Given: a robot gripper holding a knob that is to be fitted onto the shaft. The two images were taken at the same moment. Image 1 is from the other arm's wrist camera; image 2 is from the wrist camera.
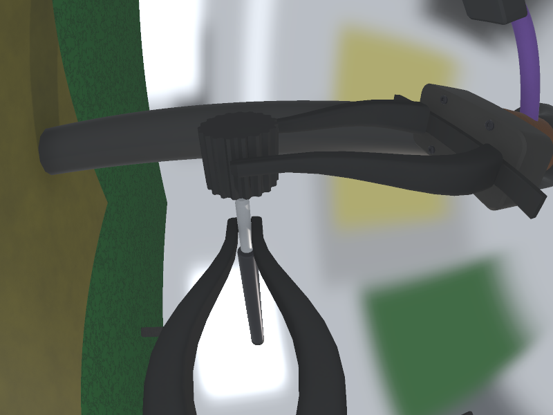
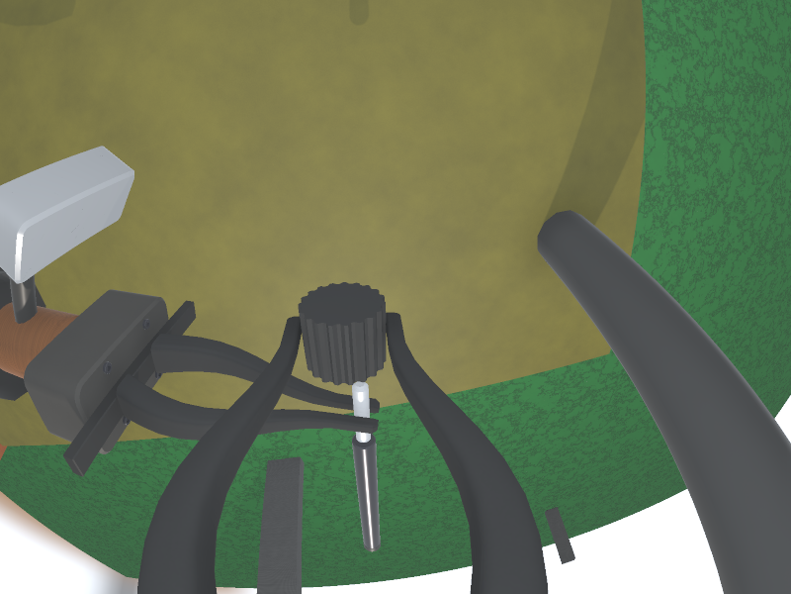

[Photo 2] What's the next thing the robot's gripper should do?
Shift the knob 4 mm right. Then slide it straight on.
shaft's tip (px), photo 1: (241, 199)
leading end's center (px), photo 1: (242, 179)
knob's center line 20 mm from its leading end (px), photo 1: (238, 132)
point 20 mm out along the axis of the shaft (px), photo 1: (238, 158)
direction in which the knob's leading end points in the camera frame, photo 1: [0.02, 0.77, 0.64]
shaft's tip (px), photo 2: (359, 383)
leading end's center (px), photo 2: (346, 358)
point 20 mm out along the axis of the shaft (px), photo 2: (357, 341)
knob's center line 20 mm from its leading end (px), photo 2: (342, 311)
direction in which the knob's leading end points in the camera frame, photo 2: [0.01, 0.86, 0.52]
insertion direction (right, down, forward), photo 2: [0.01, 0.86, 0.52]
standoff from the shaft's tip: 13 mm
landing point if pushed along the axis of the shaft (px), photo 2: (348, 385)
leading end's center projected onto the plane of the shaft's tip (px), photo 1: (244, 204)
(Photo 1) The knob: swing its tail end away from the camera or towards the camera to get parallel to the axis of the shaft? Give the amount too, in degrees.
0°
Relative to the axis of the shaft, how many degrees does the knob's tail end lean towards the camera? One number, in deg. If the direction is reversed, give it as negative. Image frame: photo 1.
0
